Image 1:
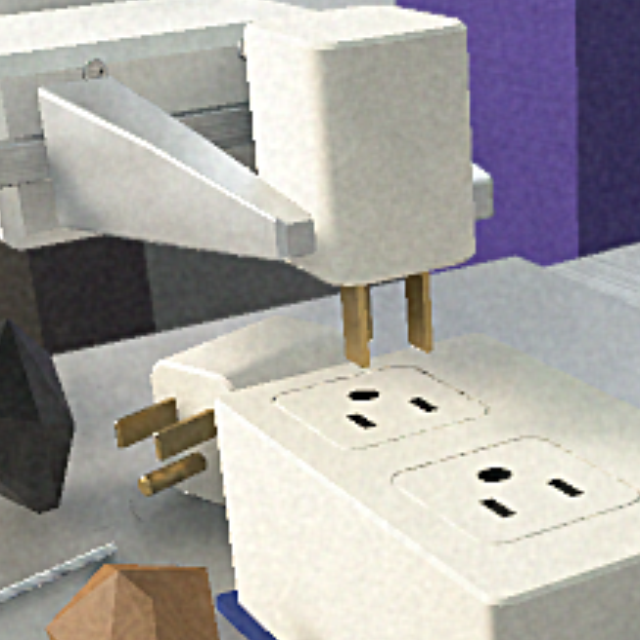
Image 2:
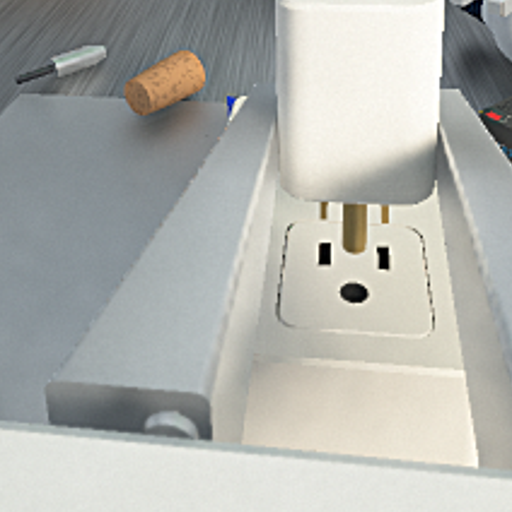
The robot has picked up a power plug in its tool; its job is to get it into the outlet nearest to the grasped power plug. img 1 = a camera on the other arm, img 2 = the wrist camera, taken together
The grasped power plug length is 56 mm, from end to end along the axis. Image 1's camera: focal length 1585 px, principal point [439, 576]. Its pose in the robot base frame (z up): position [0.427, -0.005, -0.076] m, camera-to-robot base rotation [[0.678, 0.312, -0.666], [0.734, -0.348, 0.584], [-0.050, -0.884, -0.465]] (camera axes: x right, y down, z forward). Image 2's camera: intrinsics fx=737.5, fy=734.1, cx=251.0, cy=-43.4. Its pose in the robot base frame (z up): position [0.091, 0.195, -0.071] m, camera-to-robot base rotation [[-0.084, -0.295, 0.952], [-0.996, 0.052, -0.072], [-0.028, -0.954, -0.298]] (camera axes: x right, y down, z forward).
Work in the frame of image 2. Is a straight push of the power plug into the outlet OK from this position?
Yes. It's lined up and straight, so push it straight in.

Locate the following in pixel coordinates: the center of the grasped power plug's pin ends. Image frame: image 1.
[376, 348]

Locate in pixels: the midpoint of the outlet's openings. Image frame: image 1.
[378, 404]

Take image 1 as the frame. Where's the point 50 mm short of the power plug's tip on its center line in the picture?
[355, 59]

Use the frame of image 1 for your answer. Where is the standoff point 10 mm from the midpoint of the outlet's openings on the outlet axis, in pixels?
[375, 352]

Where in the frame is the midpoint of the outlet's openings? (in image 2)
[354, 272]

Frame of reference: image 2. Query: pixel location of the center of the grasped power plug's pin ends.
[354, 229]

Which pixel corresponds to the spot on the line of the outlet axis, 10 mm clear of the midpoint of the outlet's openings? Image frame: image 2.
[354, 232]

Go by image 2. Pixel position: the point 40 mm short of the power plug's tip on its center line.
[356, 52]

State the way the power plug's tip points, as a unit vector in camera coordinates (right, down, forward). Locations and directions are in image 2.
[0.03, 0.95, 0.30]

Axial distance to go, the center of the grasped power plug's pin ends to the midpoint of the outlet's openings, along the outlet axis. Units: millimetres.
11 mm

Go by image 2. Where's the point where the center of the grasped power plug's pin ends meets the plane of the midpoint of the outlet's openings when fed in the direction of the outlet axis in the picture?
[353, 271]

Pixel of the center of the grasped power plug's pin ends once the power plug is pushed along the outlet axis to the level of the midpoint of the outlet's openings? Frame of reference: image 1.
[380, 404]

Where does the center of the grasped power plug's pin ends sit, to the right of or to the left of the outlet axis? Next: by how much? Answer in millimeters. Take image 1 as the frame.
0 mm
